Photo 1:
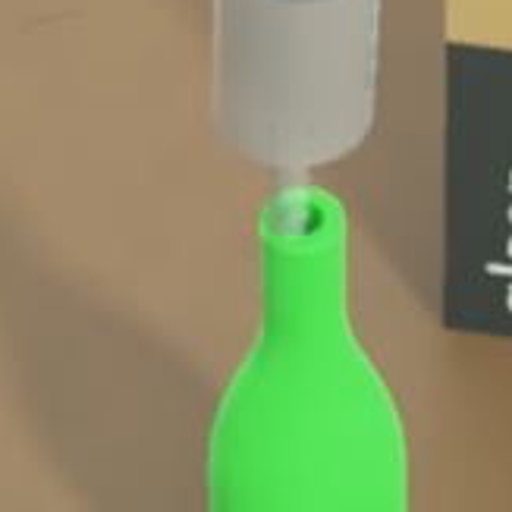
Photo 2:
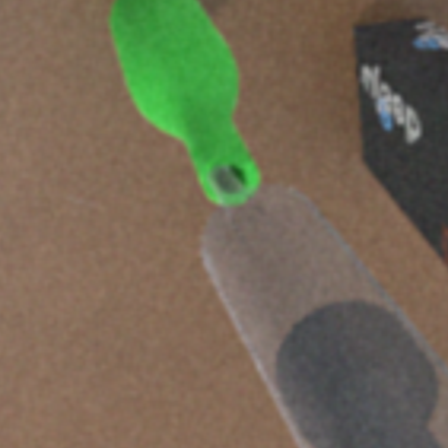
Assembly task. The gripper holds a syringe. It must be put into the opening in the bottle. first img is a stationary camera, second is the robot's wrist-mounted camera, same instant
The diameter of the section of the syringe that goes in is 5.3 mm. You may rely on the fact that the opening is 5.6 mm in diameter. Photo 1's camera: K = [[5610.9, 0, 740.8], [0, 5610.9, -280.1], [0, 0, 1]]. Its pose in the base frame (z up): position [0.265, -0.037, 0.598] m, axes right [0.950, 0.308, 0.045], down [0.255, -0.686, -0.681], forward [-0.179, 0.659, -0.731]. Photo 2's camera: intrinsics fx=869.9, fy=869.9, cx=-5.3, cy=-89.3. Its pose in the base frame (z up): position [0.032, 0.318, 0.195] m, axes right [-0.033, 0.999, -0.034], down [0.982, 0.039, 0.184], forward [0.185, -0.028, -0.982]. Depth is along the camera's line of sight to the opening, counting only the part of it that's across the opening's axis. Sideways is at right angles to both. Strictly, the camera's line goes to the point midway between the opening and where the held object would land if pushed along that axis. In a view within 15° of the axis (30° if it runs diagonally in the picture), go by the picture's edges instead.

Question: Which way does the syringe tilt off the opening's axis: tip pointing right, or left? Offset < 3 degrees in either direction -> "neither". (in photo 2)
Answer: Left
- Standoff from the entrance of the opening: 0.7 mm
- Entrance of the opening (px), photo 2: [231, 180]
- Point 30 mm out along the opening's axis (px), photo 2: [280, 282]
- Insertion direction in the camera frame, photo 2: [0.03, -0.18, 0.98]
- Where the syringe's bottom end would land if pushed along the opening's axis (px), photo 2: [218, 174]
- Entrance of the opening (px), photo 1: [302, 218]
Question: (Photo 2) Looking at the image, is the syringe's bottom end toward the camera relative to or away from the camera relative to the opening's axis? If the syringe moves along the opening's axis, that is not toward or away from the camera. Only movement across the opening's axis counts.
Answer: Toward
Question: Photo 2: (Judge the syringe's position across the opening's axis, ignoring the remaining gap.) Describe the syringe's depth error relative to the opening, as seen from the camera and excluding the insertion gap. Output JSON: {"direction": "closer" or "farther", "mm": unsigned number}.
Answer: {"direction": "closer", "mm": 2.0}
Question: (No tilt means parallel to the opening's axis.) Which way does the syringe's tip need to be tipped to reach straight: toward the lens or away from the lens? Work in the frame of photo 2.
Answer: Away from the lens, by 3.0°.
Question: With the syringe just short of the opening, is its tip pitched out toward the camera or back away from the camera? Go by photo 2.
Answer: Out toward the camera
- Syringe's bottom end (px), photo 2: [219, 176]
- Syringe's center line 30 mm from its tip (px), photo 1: [294, 52]
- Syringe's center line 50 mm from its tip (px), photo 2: [355, 381]
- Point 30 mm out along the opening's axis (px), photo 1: [299, 62]
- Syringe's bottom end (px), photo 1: [287, 227]
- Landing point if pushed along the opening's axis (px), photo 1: [287, 230]
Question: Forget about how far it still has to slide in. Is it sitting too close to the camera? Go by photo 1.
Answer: Yes
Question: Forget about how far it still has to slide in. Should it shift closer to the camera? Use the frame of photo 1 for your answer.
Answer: No
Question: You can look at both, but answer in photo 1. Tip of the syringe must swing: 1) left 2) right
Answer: 2
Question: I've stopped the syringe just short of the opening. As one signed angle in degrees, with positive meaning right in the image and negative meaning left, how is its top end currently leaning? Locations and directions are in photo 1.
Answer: 2.5°
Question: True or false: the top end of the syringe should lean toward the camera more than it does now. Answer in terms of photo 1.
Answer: True
